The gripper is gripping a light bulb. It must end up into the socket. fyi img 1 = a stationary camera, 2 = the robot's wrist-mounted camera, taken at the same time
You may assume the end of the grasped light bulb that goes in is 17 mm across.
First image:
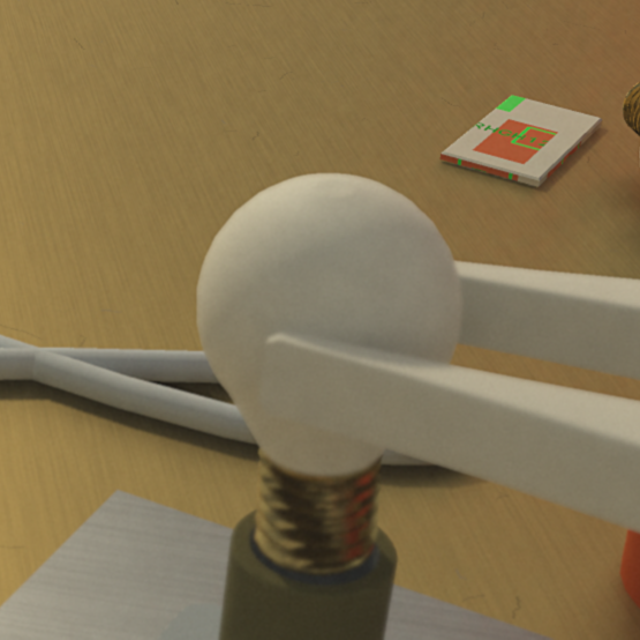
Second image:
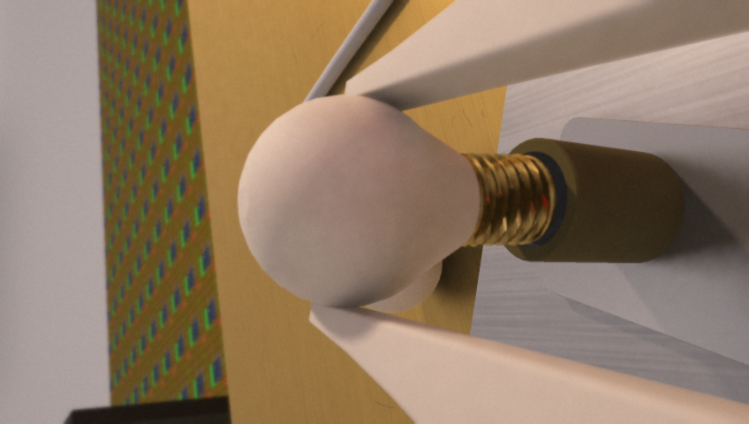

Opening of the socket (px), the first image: (314, 546)
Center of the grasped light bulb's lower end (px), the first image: (315, 540)
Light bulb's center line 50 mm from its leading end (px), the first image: (333, 219)
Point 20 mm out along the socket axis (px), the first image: (332, 422)
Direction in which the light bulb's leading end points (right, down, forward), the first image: [-0.02, 0.87, 0.50]
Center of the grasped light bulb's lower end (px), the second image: (527, 199)
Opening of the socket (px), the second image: (530, 199)
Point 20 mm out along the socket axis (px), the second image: (444, 193)
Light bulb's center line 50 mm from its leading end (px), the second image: (270, 202)
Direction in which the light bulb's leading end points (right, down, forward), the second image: [0.89, -0.02, 0.46]
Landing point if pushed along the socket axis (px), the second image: (531, 199)
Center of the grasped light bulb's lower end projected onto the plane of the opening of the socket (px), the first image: (314, 546)
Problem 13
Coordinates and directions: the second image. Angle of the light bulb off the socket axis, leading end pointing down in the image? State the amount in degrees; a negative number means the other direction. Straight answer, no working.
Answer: -4
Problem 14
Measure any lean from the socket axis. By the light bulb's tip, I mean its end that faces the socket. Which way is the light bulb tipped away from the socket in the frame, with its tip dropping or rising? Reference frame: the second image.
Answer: rising
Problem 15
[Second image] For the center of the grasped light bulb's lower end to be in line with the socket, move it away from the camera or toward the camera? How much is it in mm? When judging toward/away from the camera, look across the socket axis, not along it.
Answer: 0 mm
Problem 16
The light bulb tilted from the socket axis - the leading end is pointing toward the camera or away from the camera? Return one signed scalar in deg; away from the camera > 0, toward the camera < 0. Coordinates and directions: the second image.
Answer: -3
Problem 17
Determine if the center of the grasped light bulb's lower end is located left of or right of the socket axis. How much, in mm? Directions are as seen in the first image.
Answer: 0 mm
